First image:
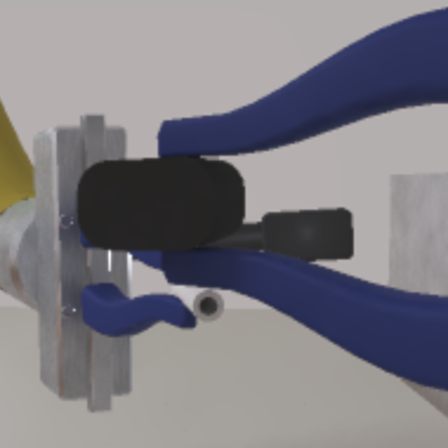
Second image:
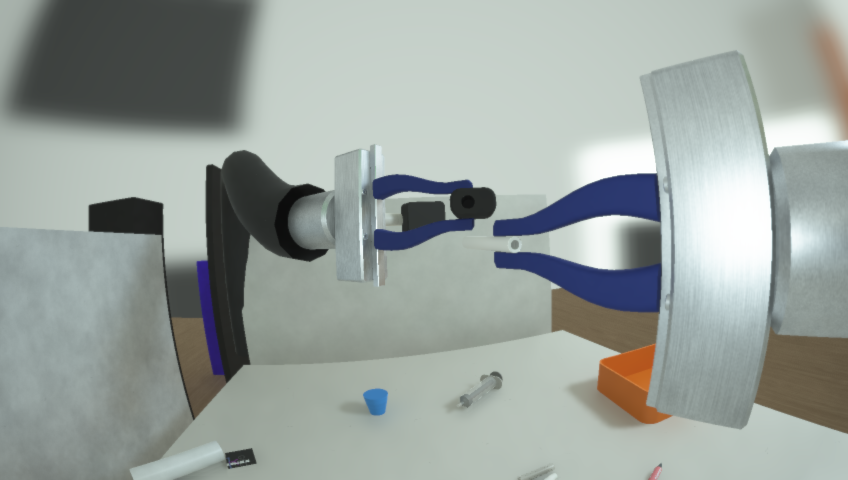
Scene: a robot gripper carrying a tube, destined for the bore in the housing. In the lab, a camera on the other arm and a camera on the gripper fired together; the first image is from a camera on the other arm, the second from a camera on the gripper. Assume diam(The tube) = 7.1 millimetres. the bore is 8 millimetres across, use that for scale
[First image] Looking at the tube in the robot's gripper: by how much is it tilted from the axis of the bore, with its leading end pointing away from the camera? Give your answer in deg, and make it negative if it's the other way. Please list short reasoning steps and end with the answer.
Leading end at x=208, y=306
30 mm back along its center line: x=191, y=291
If it were straight, that would be at x=239, y=287
The difference has a component of 43.3 px further from the camera
At about 3.66 px/mm, that's 43.3 / 3.66 = 11.8 mm
Its rear end leans asin(11.8 / 30) = 23° that way, so its leading end points nearer to the camera
Answer: -23
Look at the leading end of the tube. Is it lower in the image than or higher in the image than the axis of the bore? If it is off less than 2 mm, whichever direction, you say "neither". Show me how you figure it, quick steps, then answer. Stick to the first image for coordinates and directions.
Leading end at x=208, y=306, bore at x=199, y=199
Gap along the axis ≈ 1.6 mm
Pushed straight in, it lands at x=206, y=307
Its miss has a component of 103.9 px toward the bottom of the picture
Scale that way ≈ 4.55 px/mm
Offset = 103.9 / 4.55 = 22.8 mm
Answer: lower
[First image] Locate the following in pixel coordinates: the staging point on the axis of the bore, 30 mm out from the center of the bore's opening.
x=231, y=195
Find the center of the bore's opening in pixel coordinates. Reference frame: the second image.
x=467, y=201
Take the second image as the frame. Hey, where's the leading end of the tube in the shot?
x=467, y=242
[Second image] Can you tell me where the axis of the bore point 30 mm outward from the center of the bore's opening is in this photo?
x=466, y=194
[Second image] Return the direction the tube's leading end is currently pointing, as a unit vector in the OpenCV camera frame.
[-0.26, -0.01, 0.97]
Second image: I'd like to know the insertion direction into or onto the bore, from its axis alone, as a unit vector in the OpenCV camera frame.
[0.16, 0.00, 0.99]
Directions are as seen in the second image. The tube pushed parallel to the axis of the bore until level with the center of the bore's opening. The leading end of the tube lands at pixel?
x=467, y=242
